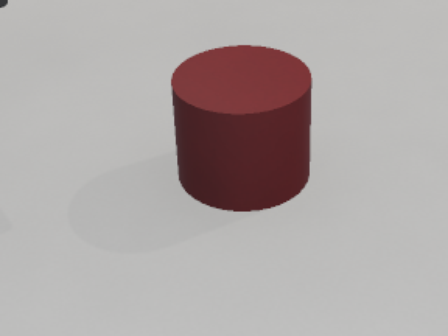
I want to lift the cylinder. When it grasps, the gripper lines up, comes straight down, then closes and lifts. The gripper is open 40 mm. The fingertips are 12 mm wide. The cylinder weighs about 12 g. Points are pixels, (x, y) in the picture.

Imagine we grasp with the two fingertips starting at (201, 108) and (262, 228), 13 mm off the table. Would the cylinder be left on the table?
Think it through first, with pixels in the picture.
Way in: a finger hits the cylinder at (220, 49).
Answer: Yes.
